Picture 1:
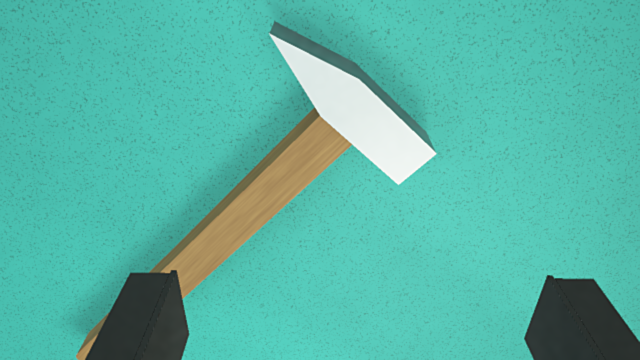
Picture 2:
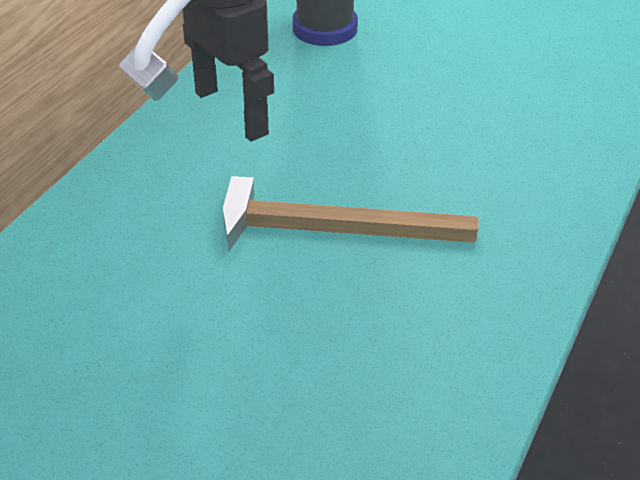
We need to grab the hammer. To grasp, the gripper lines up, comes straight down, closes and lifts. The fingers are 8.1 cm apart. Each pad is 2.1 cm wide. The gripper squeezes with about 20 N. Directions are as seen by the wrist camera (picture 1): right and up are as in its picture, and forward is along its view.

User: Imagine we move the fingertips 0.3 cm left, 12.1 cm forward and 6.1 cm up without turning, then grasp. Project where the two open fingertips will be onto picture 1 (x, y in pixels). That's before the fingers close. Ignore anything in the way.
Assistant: (251, 113) and (413, 116)

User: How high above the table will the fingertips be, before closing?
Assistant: 0.8 cm

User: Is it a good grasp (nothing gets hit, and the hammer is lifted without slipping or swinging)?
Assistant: No
